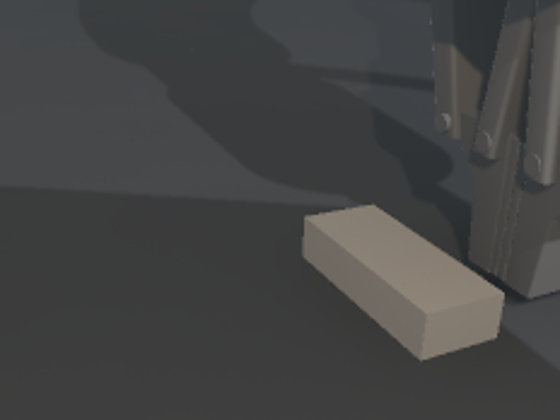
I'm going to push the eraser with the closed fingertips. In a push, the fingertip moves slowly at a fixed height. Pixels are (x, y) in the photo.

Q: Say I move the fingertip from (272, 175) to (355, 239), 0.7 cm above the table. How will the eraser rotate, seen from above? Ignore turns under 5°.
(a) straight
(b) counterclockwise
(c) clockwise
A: a
